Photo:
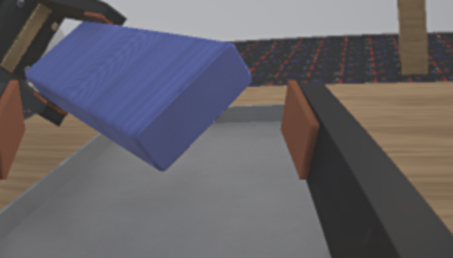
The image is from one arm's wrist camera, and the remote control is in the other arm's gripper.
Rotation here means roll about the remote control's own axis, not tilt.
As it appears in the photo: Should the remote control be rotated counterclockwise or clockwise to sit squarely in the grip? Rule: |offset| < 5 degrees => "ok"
Counterclockwise
